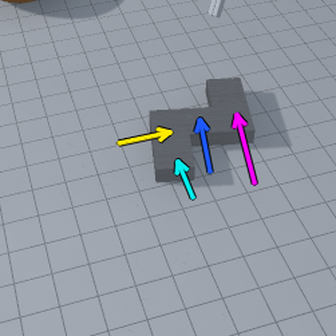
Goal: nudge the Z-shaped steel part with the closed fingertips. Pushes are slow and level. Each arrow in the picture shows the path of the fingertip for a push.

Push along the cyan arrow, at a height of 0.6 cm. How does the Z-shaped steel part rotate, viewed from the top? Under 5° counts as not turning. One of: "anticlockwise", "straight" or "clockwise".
clockwise
